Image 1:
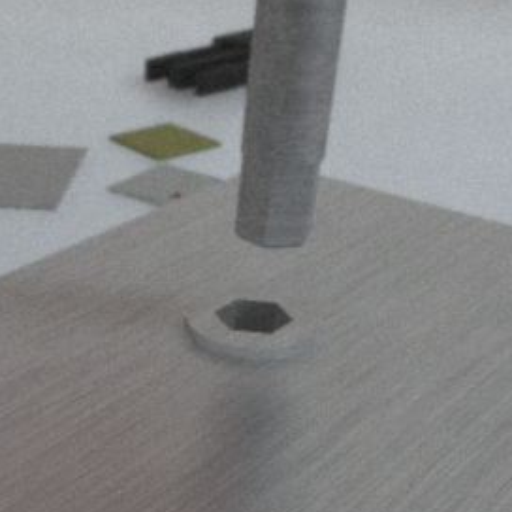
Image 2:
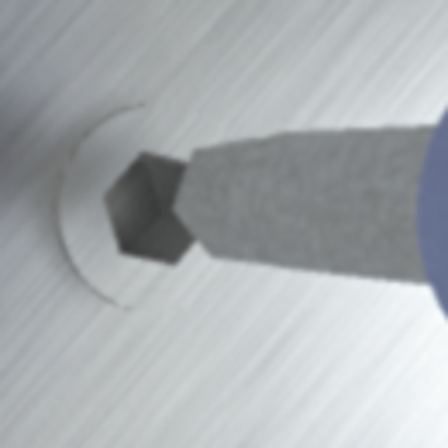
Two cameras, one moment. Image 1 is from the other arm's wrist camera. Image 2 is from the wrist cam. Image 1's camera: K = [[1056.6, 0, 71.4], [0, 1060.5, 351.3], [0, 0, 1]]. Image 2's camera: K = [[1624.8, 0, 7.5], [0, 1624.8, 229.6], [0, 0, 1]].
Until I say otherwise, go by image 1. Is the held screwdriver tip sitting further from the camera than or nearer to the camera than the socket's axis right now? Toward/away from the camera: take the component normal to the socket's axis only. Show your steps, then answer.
Image 1: leading end at [272, 236], socket at [253, 316]
Image 2: leading end at [227, 197], socket at [158, 208]
Let g be the gap along the axis, d the offset away from image 1's camera, and s the offset to the right in image 1
s ≈ 1.4 mm
In image 1 it looks 9.3 mm out along the axis: 0.89 g + 0.45 d = 9.3
In image 2 it looks -1.3 mm across the axis (down is positive): -1.0 d + 0.07 s = -1.3
Solving: g = 9.7 mm, d = 1.4 mm
=> further
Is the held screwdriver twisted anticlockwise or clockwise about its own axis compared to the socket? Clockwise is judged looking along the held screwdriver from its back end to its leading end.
anticlockwise
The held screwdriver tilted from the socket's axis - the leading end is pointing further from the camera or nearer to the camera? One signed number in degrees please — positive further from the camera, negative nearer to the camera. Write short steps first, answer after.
If it were straight, the held screwdriver would be seen about 67° from end-on
It's seen about 69° from end-on
Its back end leans 69 - 67 = 2° further from the camera, so its leading end points nearer to the camera
=> -2
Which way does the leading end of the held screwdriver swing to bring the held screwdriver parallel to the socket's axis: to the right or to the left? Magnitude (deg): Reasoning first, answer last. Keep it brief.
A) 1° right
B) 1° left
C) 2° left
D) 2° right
Leading end at [272, 236]
20 mm back along its center line: [293, 62]
If it were straight, that would be at [287, 62]
The difference has a component of 5.7 px to the right
At about 9.5 px/mm, that's 5.7 / 9.5 = 0.6 mm
Its back end leans asin(0.6 / 20) = 2° that way, so its leading end points to the left
=> D
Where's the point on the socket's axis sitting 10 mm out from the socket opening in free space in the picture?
[260, 238]
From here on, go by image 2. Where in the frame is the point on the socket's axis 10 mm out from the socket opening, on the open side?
[208, 214]
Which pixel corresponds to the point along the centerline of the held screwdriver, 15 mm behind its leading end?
[328, 201]
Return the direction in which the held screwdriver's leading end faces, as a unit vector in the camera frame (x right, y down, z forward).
[-0.30, -0.04, 0.95]
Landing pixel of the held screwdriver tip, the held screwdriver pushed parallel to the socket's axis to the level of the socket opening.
[177, 193]
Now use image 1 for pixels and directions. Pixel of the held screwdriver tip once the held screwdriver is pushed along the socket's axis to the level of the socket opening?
[265, 311]
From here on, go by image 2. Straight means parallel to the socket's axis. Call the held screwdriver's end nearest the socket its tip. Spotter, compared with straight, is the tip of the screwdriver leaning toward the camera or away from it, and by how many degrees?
Toward the camera, 2°
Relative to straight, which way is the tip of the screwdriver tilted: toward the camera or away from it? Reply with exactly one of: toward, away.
toward
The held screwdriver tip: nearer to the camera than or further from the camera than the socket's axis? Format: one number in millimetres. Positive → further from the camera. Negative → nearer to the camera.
1.5
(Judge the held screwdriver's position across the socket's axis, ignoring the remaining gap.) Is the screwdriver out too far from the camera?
Yes
